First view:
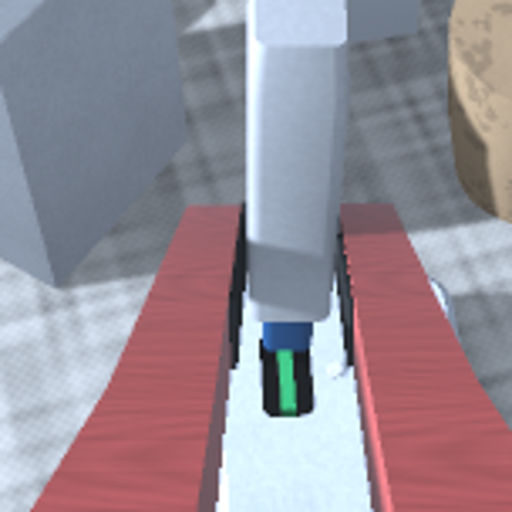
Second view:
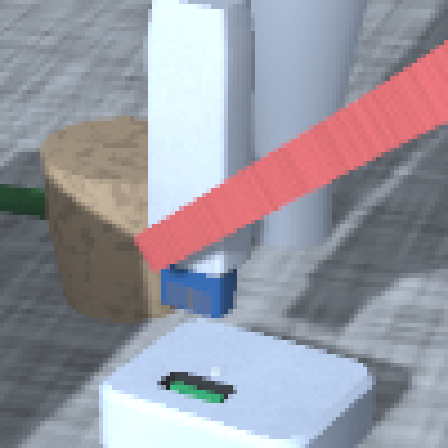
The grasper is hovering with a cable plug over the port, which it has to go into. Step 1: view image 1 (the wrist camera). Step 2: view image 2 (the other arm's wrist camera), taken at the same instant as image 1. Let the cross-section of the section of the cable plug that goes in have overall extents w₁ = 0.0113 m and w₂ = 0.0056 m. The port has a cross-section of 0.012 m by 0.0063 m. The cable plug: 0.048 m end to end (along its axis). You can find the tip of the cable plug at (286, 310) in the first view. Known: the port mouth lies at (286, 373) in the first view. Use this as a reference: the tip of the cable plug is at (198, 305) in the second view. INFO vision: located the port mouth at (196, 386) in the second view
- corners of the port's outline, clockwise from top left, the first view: (258, 333), (308, 330), (315, 415), (263, 418)
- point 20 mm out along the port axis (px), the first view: (284, 282)
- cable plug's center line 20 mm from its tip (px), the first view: (291, 200)
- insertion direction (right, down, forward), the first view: [0.01, 0.61, 0.79]
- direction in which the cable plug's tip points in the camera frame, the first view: [-0.03, 0.62, 0.78]
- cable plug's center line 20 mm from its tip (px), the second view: (199, 181)
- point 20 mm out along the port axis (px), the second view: (197, 271)
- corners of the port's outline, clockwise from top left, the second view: (153, 385), (175, 369), (240, 388), (219, 405)
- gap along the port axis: 14.2 mm
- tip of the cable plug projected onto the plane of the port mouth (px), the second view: (197, 386)
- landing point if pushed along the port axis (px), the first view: (288, 373)
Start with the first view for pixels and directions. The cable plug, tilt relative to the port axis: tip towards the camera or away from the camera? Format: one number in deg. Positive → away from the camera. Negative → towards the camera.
-1
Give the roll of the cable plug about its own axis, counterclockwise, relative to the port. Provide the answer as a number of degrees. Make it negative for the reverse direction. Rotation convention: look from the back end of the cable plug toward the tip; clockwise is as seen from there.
-3
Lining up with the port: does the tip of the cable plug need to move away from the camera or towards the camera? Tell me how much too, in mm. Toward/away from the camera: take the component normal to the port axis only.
0.0 mm
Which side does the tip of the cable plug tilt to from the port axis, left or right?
left
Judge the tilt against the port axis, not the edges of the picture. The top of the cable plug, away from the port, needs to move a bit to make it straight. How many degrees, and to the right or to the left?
2° to the left
